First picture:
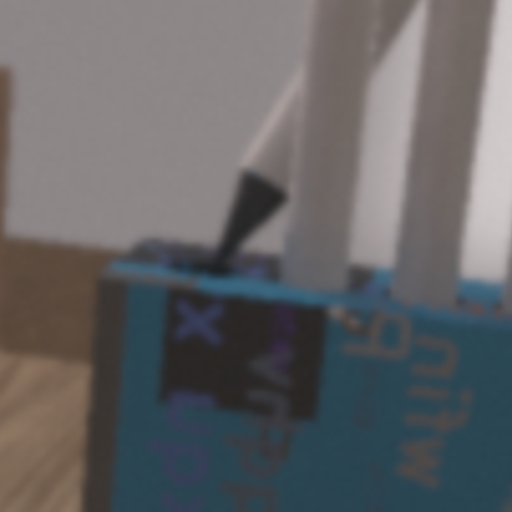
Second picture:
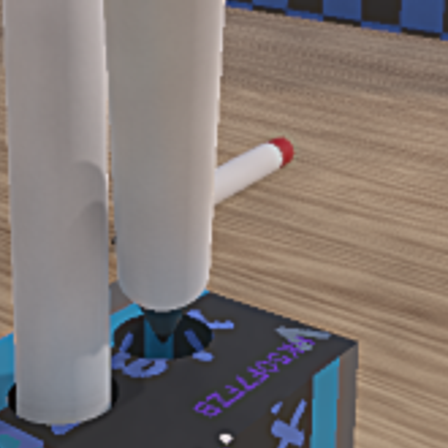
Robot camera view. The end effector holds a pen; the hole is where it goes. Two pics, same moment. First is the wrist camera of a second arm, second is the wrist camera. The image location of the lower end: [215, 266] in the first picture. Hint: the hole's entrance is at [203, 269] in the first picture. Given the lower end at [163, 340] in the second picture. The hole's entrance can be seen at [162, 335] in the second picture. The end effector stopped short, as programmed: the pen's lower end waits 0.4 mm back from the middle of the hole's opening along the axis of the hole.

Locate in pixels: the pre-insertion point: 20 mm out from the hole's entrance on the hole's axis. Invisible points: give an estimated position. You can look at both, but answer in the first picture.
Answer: [214, 145]

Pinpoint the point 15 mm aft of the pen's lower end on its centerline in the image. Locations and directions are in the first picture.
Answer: [263, 189]

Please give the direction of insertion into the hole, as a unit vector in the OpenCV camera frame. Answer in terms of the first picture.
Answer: [-0.11, 0.95, 0.28]

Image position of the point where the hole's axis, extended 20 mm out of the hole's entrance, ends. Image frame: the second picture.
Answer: [163, 189]

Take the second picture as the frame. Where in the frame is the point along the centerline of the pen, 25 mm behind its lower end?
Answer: [163, 223]

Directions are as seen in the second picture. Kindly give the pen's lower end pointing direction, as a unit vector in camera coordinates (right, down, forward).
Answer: [-0.05, 0.70, 0.71]

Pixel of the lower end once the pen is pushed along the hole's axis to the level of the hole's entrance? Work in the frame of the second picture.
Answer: [163, 343]

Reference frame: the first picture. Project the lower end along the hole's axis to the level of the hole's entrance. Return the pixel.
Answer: [214, 268]

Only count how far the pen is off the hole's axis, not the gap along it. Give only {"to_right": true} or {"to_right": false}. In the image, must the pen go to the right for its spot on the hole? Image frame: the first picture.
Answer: {"to_right": false}

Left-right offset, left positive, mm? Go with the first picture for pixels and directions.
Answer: -1.8 mm

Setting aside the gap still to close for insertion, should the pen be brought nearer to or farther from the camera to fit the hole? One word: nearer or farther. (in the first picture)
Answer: nearer

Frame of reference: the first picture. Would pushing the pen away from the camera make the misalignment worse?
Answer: Yes

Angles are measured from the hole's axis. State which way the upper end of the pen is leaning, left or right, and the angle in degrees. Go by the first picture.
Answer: Right, 27 degrees

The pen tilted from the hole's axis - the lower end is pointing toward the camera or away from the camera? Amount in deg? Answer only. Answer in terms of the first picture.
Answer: Toward, 18 degrees
